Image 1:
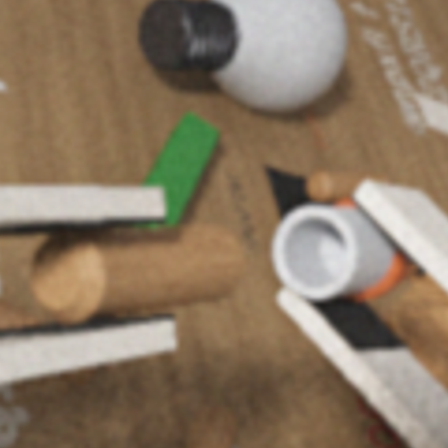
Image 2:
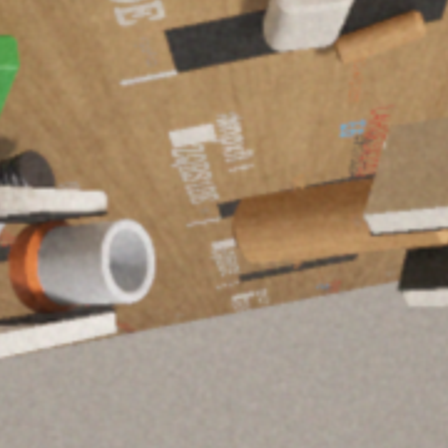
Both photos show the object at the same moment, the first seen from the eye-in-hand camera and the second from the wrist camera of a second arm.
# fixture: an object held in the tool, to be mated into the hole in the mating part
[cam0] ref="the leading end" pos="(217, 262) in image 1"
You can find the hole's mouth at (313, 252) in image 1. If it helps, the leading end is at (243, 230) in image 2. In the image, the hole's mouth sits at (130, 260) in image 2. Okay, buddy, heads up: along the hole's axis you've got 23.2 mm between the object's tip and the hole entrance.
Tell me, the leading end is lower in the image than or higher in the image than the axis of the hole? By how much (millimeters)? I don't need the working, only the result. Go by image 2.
higher, 4 mm
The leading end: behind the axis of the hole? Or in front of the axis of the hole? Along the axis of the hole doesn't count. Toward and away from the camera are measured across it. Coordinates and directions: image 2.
behind
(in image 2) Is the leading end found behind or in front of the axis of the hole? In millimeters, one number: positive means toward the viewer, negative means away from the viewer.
-3
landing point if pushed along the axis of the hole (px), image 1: (288, 256)
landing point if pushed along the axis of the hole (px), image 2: (139, 240)
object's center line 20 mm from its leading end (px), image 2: (347, 217)
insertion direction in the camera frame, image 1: [0.40, -0.02, 0.92]
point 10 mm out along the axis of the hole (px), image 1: (285, 254)
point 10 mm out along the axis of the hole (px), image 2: (173, 256)
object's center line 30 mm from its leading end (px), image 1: (95, 274)
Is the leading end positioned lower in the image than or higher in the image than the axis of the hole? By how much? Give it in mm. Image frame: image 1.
0 mm
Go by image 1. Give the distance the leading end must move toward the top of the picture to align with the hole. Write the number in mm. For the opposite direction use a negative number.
0
